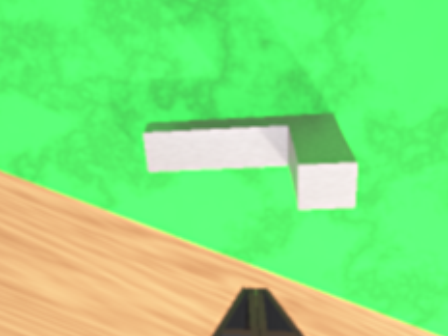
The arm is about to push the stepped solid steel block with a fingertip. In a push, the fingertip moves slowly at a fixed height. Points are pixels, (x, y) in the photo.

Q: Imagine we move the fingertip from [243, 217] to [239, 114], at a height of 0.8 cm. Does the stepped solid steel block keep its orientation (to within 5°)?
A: No
